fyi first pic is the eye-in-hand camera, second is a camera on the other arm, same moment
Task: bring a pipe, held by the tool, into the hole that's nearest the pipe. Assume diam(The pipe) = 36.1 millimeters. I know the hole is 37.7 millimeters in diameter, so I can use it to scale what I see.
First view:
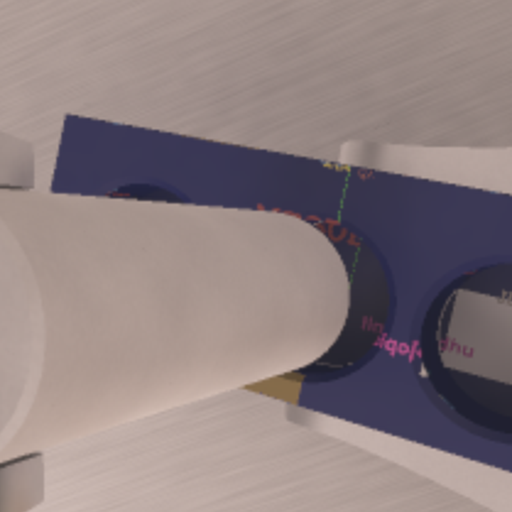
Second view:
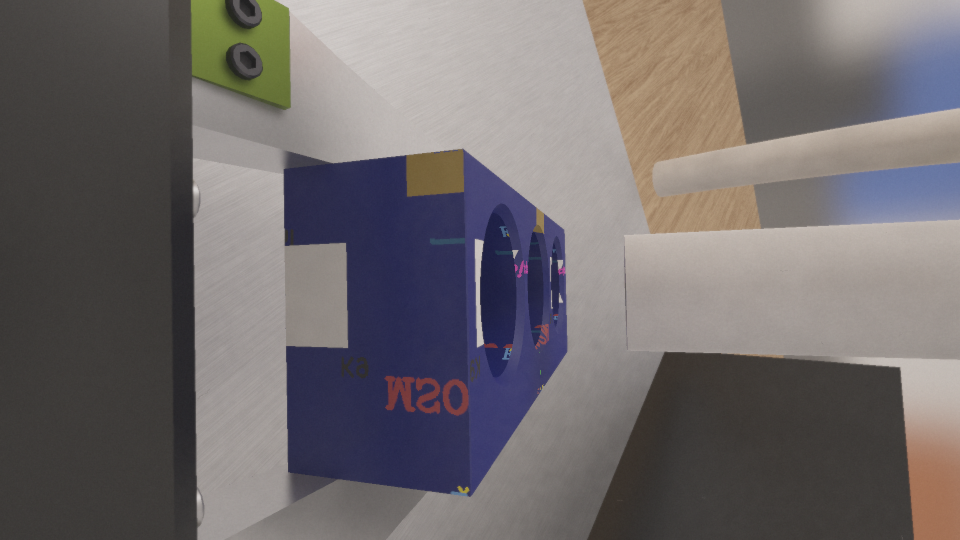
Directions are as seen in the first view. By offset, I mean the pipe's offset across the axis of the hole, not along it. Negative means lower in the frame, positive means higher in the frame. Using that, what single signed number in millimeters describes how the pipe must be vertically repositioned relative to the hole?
-2 mm
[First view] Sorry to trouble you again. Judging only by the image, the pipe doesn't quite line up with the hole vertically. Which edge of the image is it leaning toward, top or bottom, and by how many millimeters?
Top, 2 mm
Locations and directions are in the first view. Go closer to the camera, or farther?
Closer.
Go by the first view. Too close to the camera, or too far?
Too far.
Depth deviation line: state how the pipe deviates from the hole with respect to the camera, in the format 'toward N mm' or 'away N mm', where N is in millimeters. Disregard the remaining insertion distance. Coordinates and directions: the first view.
away 1 mm
